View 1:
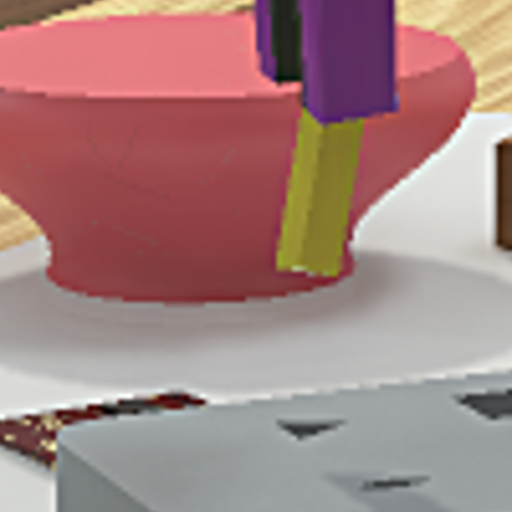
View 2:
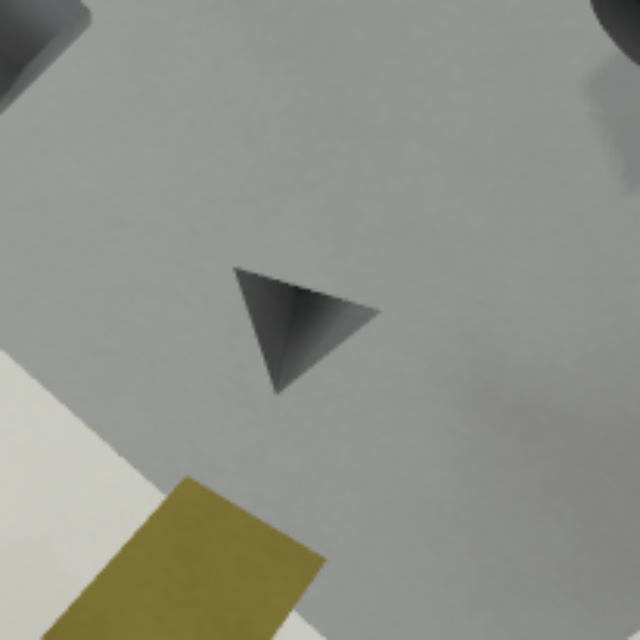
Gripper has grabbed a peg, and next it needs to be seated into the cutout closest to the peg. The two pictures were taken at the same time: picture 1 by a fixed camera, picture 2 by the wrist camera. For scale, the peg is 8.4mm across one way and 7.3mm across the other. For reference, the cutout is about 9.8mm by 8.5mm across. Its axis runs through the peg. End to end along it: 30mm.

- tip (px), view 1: (303, 271)
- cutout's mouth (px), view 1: (307, 428)
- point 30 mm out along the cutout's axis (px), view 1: (303, 200)
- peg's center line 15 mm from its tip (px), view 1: (323, 156)
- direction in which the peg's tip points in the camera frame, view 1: [-0.16, 0.98, -0.15]
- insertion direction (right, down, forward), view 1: [0.01, 0.99, 0.11]
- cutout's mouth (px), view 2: (296, 325)
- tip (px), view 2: (244, 551)
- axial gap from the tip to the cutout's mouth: 21 mm
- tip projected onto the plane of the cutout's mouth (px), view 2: (293, 328)
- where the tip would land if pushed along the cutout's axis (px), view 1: (306, 427)
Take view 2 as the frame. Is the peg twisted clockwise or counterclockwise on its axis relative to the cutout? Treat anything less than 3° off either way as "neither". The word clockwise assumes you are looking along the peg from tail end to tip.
neither
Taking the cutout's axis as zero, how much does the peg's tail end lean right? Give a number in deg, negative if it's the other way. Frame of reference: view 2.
-18.2
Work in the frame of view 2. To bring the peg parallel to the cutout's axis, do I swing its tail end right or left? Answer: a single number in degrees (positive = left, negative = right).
-18.2
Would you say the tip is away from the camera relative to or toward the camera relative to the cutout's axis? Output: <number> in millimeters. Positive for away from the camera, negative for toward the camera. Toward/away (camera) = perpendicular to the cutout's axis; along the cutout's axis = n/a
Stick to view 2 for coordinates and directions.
0
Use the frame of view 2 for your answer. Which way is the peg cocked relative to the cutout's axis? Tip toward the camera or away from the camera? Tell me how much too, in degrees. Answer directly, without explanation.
away, 0.2°
